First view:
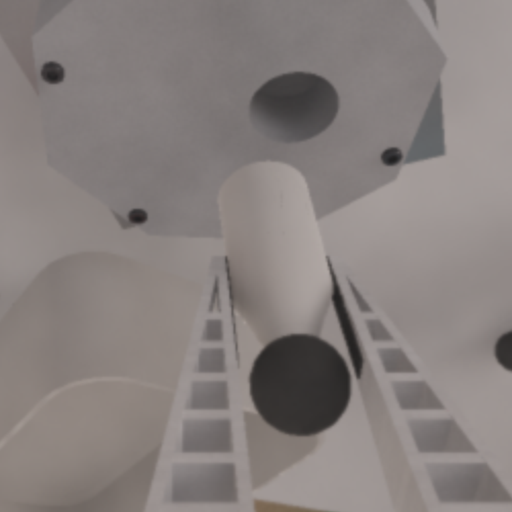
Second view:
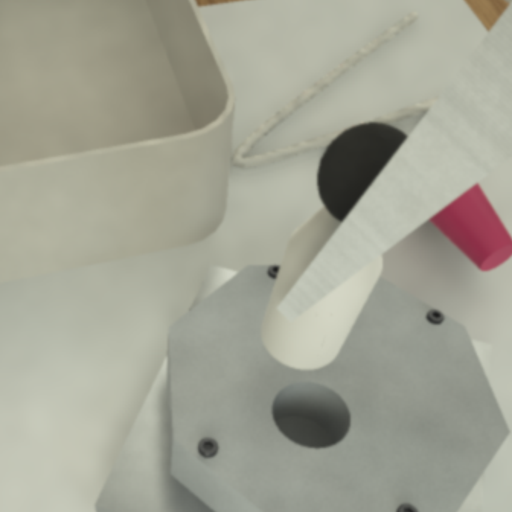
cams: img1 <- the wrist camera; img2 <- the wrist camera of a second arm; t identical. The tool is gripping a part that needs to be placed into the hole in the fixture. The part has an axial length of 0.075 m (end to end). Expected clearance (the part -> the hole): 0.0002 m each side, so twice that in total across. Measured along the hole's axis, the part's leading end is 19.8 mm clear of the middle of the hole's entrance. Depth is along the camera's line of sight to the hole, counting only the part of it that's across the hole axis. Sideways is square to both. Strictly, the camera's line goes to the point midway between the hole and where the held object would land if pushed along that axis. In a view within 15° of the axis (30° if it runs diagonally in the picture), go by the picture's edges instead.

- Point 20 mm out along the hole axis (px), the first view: (300, 157)
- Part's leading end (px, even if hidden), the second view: (300, 336)
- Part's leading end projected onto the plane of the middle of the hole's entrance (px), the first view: (257, 147)
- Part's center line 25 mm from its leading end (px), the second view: (321, 285)
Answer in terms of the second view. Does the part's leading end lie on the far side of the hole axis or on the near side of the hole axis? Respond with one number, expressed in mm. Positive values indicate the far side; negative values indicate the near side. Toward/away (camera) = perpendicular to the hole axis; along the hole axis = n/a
12.8
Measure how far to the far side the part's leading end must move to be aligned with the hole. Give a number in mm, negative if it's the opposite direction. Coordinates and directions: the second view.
-12.8
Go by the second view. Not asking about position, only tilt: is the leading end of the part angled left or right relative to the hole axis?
Left
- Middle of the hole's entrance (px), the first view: (293, 109)
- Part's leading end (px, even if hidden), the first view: (262, 194)
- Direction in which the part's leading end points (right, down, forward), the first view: [-0.05, -0.74, 0.67]
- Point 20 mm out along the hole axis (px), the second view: (325, 377)
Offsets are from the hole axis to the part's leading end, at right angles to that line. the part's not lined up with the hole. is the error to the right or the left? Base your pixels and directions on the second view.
to the left
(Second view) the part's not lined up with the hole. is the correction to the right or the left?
to the right
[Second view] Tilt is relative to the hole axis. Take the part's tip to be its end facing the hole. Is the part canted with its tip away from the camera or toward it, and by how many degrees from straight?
Tip away from the camera, 4°
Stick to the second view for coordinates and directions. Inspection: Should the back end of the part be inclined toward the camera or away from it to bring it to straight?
The back end should be inclined 4° away from the camera.
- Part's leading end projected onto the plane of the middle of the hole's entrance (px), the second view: (288, 373)
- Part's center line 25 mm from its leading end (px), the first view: (275, 258)
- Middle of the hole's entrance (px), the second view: (311, 413)
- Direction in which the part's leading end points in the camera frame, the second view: [-0.09, 0.52, 0.85]
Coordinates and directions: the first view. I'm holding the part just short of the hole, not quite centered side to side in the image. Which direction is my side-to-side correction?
Rightward.
